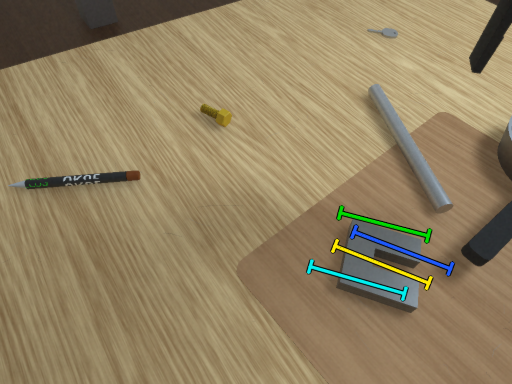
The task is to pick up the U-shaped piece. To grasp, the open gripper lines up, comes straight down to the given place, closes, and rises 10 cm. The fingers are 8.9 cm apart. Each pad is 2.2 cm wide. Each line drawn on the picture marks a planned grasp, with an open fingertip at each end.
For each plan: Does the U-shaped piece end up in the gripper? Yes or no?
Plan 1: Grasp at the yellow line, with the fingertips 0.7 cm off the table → Yes
